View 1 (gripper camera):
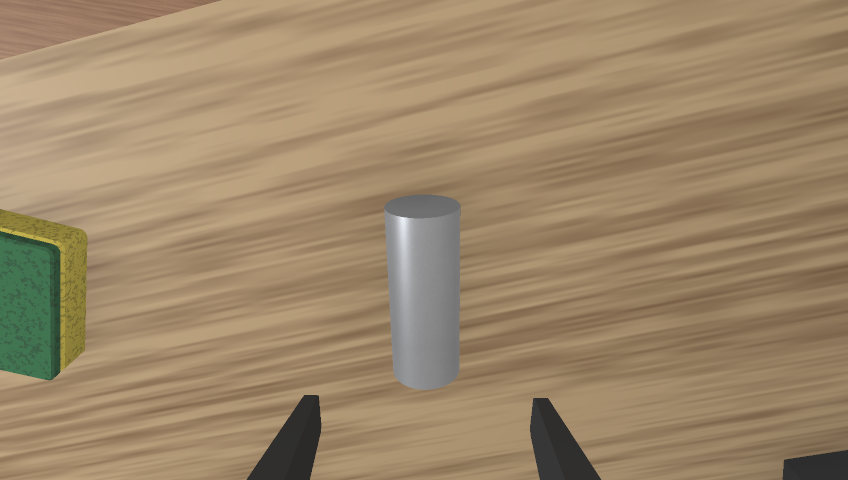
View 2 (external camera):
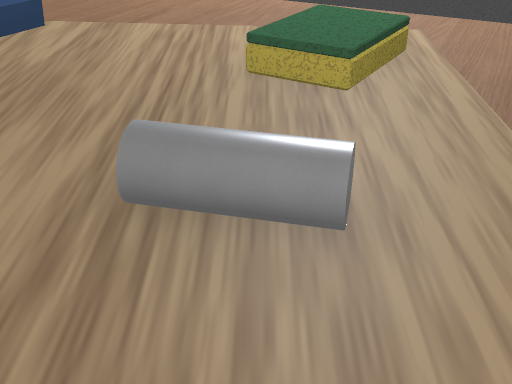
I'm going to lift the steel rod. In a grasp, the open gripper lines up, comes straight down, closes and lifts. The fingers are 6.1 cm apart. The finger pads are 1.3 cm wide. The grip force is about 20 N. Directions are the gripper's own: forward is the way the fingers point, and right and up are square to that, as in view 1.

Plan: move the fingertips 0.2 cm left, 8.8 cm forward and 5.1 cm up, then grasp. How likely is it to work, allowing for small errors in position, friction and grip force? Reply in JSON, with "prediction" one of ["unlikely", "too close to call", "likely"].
{"prediction": "unlikely"}
